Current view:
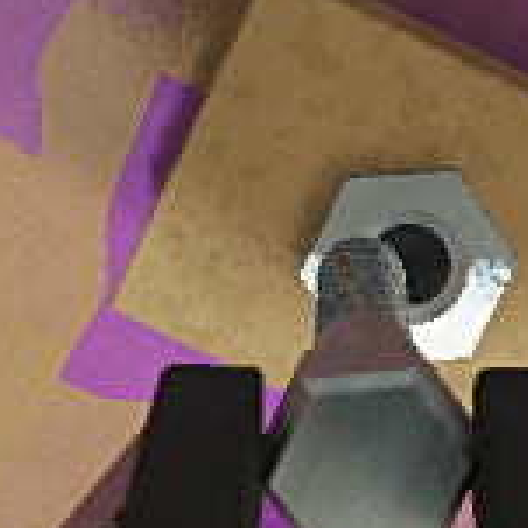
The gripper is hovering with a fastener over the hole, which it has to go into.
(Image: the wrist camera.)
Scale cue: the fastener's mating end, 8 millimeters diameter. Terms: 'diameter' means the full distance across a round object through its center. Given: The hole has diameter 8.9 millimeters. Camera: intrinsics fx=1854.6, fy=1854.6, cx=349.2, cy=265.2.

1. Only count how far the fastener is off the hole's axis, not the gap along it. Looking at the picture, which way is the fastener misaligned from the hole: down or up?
Up
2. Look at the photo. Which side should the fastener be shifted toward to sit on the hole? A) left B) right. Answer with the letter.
B
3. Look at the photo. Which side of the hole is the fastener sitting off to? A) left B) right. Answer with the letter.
A
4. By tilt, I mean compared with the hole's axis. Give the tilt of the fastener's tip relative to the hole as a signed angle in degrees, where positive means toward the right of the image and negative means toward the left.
-3°
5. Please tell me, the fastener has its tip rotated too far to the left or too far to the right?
Too far to the left.
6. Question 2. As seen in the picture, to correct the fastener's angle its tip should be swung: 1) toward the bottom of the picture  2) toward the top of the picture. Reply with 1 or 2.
1
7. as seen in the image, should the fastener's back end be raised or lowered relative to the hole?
it should be raised.
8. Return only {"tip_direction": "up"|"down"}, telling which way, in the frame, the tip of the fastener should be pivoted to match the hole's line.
{"tip_direction": "down"}
